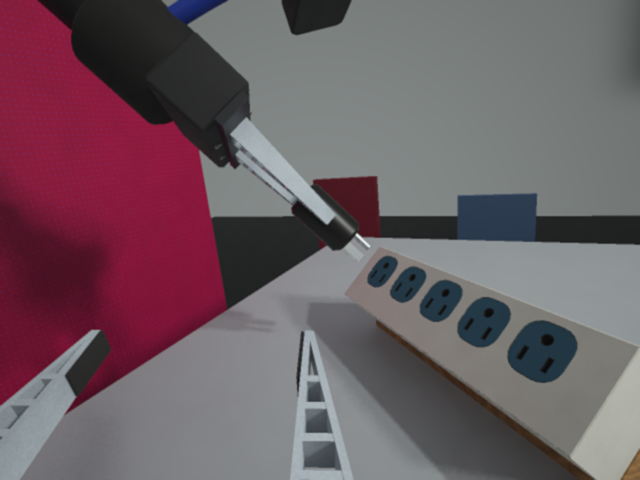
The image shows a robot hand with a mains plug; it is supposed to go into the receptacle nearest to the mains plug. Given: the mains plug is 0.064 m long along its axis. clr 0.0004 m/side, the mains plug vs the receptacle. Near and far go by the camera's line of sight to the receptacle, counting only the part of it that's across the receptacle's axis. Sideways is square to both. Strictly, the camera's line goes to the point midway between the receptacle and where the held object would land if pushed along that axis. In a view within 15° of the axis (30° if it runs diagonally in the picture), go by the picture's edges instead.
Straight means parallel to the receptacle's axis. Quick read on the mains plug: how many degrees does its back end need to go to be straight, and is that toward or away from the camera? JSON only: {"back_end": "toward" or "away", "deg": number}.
{"back_end": "toward", "deg": 18}
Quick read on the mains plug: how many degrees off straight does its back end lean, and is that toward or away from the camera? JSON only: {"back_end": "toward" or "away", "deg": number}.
{"back_end": "away", "deg": 18}
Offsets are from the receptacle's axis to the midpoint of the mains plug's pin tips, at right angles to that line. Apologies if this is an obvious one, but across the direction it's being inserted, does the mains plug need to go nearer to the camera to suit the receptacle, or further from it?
further
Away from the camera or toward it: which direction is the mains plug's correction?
Away from the camera.
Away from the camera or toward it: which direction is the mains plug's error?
Toward the camera.
